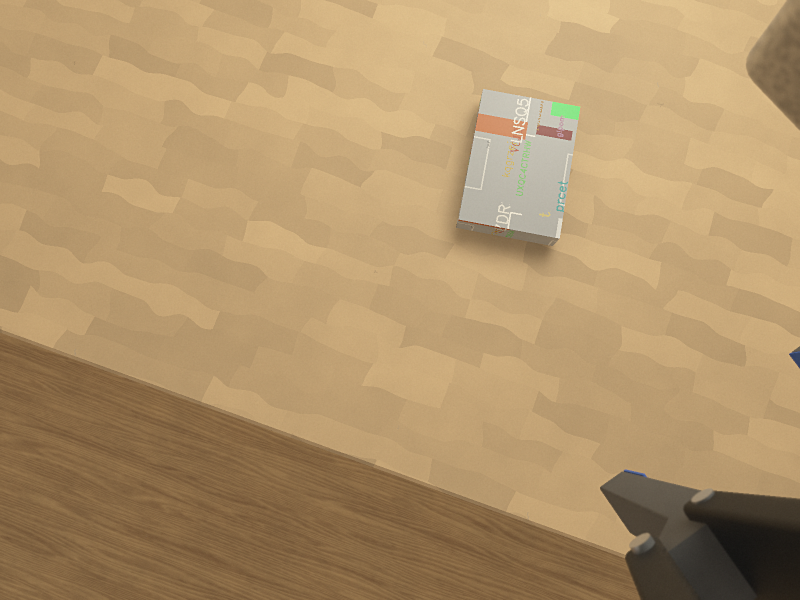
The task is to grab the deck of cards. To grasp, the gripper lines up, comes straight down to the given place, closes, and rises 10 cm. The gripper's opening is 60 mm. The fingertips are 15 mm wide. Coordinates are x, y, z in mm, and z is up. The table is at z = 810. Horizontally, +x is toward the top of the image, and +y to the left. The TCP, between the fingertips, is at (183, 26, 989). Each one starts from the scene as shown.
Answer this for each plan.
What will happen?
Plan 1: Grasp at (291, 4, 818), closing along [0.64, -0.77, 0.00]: The fingers miss it, and close on air.
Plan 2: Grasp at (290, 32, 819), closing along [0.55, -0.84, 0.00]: It slips out as the fingers close.
